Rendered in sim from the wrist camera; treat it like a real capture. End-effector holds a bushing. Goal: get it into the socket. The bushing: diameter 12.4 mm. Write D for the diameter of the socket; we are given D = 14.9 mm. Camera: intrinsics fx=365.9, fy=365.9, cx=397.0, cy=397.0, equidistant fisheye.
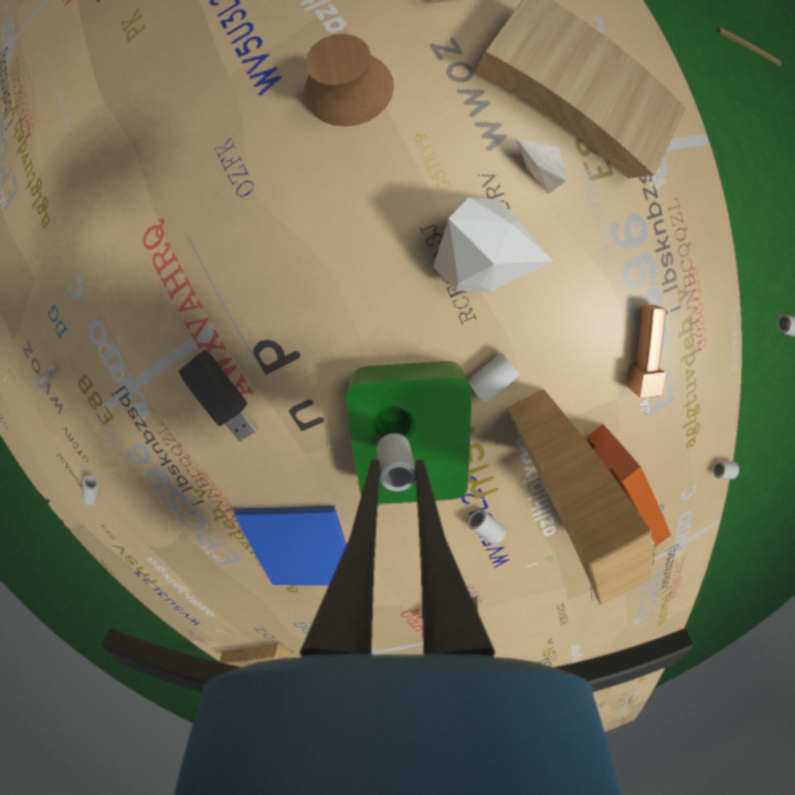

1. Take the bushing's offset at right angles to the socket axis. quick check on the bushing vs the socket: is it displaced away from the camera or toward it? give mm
away from the camera, 4.8 mm

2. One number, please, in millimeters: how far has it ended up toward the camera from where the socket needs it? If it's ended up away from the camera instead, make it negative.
-4.8 mm

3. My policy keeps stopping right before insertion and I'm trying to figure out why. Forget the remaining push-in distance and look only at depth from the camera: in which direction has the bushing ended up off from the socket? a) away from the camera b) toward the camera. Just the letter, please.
a

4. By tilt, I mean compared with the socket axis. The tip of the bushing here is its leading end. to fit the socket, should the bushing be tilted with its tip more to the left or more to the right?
right

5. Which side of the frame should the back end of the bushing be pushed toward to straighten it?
Left
